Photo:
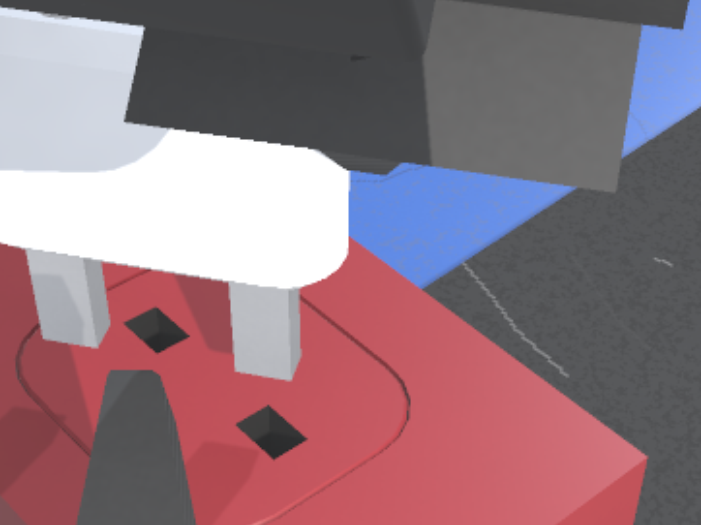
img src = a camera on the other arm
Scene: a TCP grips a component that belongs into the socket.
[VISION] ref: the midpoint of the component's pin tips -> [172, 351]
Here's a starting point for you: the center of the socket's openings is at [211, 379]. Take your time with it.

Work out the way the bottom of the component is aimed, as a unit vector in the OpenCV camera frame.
[-0.05, 0.74, 0.67]

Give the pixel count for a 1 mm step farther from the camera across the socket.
6.0

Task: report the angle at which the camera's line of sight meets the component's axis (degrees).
47°

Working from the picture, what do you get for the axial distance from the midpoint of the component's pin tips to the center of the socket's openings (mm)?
6 mm

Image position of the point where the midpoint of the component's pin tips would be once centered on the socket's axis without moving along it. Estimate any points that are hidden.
[208, 340]

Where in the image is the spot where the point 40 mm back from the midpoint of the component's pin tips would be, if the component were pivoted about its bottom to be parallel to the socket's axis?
[138, 32]

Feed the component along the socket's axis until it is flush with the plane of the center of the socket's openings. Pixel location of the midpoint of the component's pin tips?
[176, 389]

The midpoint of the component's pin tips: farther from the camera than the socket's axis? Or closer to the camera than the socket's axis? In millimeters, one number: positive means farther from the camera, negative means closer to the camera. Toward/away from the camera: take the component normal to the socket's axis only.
-1

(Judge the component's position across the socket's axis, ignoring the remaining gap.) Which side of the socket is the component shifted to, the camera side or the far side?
The camera side, 1 mm.

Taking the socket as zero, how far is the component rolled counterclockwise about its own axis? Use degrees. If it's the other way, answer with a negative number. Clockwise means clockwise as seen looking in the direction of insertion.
+36

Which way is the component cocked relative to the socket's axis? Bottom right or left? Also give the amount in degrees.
0°
